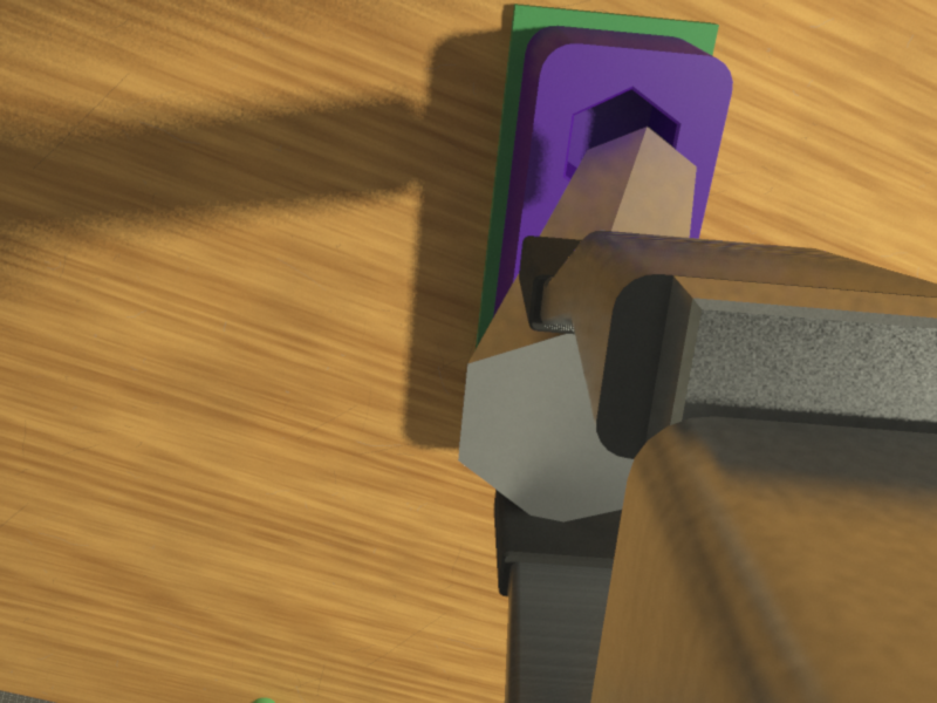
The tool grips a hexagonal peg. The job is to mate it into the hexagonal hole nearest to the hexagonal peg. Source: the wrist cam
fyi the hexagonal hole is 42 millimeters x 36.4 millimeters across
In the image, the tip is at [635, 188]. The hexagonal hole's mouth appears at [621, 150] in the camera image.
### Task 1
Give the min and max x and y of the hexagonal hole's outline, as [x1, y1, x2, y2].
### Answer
[566, 92, 676, 205]

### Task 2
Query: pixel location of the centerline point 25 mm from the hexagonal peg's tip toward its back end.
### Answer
[628, 213]

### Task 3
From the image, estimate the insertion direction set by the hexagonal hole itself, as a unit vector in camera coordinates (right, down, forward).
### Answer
[-0.06, -0.46, 0.88]

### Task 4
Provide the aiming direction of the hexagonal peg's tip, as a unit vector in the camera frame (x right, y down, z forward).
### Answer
[0.25, -0.43, 0.87]

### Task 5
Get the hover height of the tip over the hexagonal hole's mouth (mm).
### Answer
46

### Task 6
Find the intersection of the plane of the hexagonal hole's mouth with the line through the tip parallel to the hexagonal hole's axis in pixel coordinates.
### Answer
[606, 149]

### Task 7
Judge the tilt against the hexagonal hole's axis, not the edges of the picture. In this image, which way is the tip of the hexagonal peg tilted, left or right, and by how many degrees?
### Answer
Right, 18 degrees

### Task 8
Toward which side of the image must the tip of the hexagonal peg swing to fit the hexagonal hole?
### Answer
Left

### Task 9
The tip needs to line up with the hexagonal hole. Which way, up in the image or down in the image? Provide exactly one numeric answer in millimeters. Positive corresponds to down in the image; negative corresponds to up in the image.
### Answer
1

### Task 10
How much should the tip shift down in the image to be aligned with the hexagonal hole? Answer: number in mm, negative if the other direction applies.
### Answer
1

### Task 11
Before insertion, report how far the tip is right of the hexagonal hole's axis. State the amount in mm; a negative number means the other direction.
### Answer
-5

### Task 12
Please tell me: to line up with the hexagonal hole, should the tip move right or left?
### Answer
right

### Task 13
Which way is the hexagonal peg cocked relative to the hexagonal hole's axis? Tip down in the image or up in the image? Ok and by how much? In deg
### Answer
1° down
